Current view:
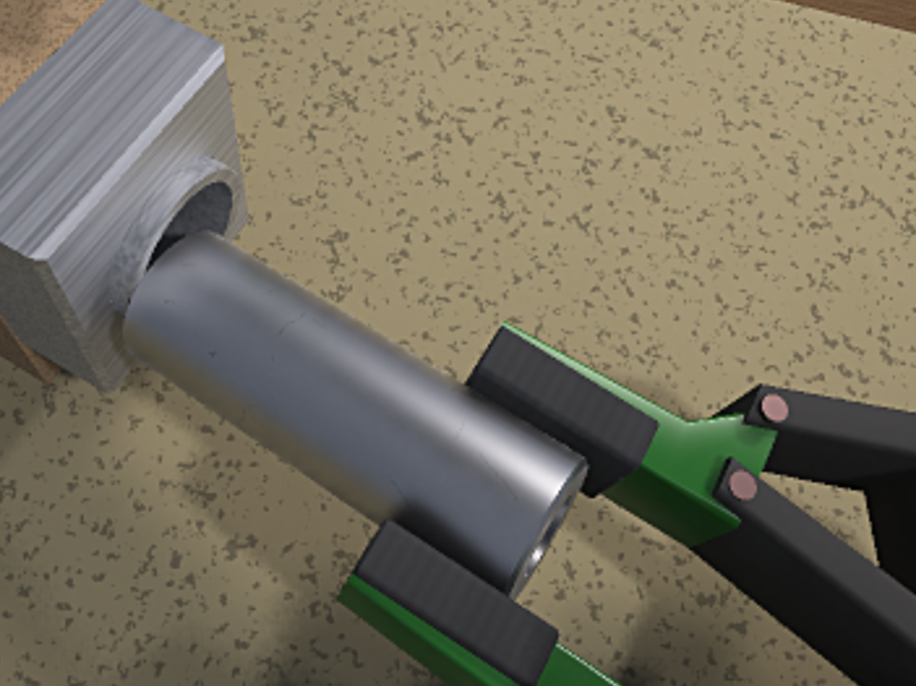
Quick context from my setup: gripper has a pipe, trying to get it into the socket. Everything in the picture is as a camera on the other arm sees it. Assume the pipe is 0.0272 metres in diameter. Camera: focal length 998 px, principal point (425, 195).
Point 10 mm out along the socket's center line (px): (233, 272)
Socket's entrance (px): (188, 247)
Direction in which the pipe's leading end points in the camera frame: [-0.83, -0.45, 0.35]
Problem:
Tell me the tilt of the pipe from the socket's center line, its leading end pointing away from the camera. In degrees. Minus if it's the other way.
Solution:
+9
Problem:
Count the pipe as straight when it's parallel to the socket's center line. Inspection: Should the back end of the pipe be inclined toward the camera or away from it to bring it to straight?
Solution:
The back end should be inclined 9° away from the camera.
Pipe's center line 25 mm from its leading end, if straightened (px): (289, 360)
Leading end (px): (177, 295)
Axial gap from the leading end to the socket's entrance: 2.3 mm
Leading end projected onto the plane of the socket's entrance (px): (167, 289)
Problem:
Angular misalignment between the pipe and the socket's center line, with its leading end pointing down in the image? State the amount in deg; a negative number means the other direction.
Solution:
-2
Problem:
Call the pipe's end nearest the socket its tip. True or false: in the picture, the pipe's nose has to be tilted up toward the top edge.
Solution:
False
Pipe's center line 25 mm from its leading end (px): (280, 362)
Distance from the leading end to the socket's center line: 9.0 mm
